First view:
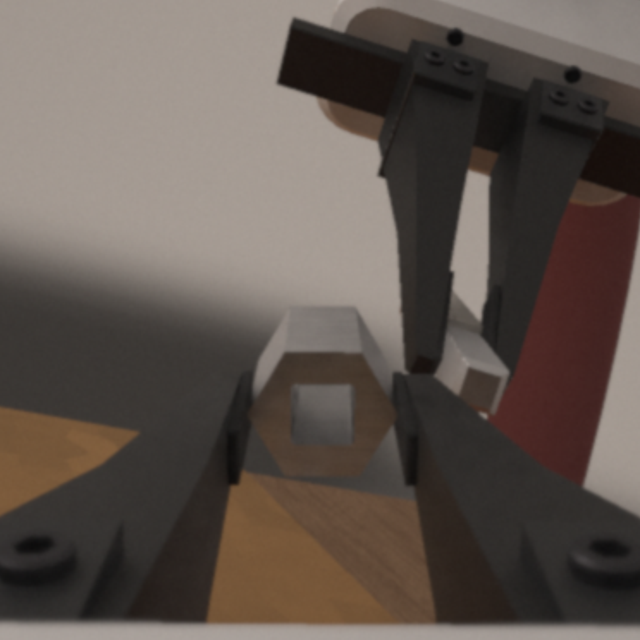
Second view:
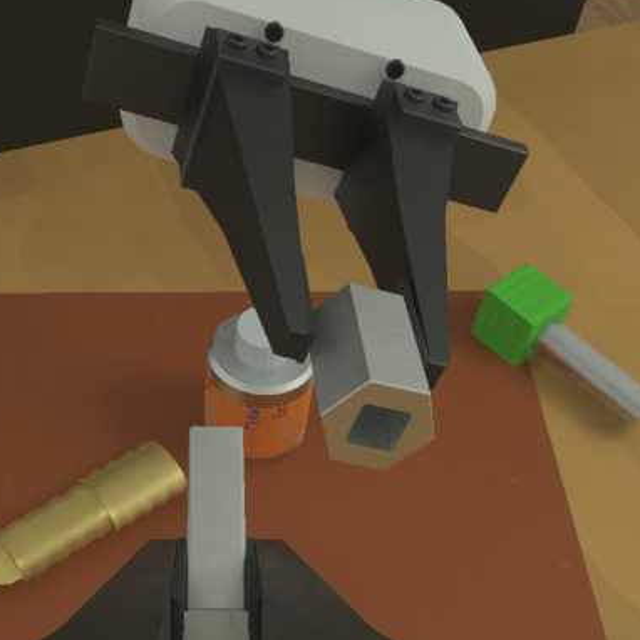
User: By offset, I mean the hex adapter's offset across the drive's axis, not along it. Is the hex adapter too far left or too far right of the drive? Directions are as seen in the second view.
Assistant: right

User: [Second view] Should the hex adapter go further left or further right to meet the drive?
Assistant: left

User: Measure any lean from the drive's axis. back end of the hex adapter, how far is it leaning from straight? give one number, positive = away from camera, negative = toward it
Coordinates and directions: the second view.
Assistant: +4°

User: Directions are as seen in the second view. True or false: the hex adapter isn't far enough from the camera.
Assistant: False

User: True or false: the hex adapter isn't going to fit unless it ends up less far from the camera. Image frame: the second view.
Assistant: True

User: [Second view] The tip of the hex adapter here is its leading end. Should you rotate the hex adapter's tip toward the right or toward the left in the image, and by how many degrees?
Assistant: Toward the left, 2°

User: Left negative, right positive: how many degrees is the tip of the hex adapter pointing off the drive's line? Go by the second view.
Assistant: 2°

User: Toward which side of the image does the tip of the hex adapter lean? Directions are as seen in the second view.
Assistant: Right
